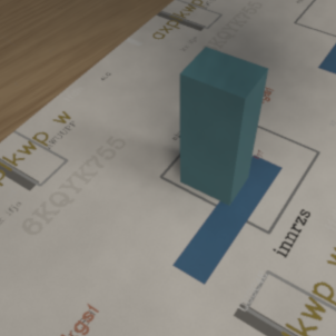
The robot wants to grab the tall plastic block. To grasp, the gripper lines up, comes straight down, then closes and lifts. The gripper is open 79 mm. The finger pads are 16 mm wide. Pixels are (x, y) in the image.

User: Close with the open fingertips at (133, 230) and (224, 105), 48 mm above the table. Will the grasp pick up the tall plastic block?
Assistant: No.
